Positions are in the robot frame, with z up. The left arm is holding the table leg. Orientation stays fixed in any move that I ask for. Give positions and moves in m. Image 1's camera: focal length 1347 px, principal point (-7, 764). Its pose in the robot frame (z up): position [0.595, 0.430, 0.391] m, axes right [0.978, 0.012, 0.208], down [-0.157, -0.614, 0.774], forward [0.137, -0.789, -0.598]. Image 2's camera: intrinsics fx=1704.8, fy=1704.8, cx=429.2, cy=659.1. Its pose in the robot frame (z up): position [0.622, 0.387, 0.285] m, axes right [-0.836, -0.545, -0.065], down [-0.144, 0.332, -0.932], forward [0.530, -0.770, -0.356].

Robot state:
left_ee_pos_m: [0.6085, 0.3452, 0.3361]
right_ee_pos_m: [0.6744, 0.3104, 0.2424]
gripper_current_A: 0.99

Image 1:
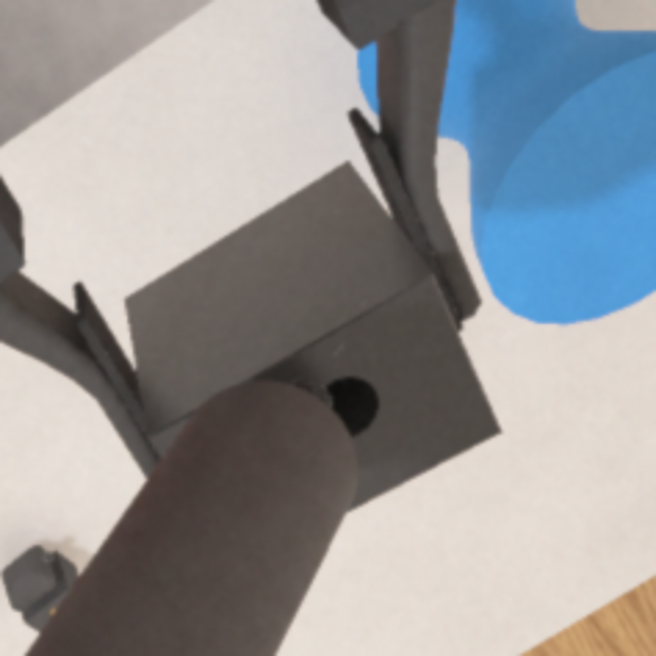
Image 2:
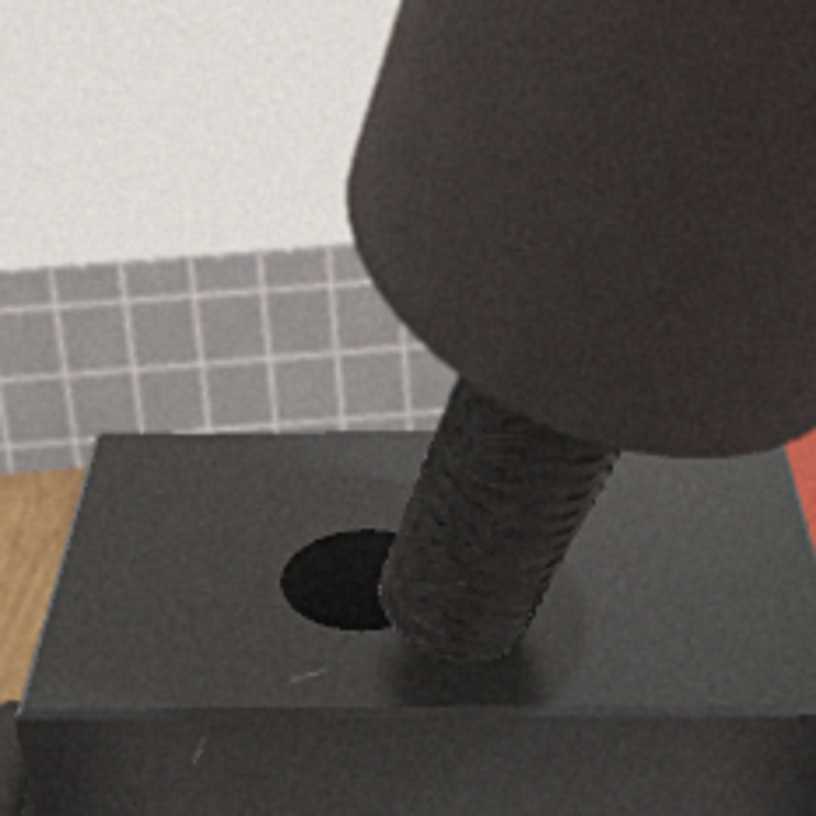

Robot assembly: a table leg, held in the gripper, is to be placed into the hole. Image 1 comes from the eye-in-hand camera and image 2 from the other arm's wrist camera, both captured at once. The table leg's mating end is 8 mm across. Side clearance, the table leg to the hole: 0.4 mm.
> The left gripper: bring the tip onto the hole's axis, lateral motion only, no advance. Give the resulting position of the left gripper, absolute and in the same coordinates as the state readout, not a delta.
[0.6143, 0.3444, 0.3377]

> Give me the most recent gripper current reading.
0.99 A
